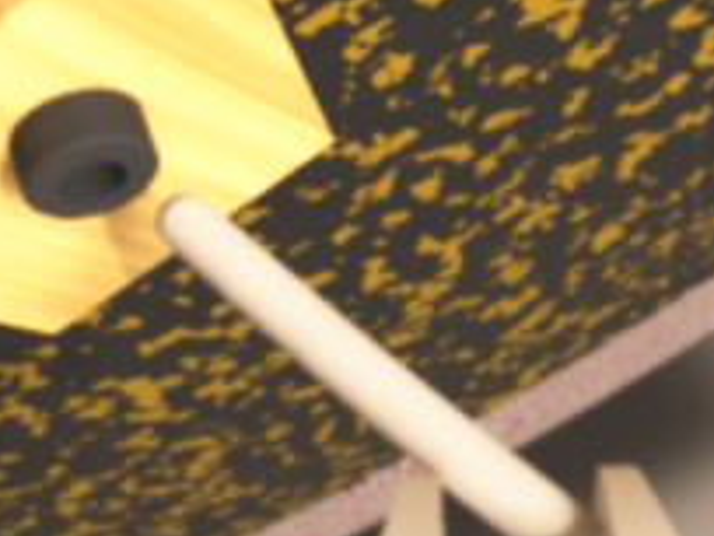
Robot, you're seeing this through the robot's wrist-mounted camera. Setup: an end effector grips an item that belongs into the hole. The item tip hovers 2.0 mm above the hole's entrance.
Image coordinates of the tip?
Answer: [166, 203]
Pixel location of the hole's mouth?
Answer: [93, 182]
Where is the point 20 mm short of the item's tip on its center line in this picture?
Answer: [329, 347]
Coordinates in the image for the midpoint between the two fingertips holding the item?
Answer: [518, 483]
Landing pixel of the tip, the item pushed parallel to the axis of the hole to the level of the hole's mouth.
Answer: [159, 185]
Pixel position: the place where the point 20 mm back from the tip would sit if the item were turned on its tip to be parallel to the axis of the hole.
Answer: [243, 405]
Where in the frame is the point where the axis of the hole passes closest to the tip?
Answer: [99, 202]
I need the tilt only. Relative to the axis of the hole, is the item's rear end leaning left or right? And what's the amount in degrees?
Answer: Right, 24°
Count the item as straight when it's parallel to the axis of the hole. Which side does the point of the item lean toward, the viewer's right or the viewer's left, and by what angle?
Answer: The viewer's left, 24°
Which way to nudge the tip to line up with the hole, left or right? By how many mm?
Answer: Left, 5.5 mm
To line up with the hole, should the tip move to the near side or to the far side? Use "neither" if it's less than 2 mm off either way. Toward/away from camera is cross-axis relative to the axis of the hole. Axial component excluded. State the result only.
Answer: Near side
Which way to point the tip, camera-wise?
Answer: Toward the camera.
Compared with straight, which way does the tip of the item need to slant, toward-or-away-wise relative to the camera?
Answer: Toward the camera
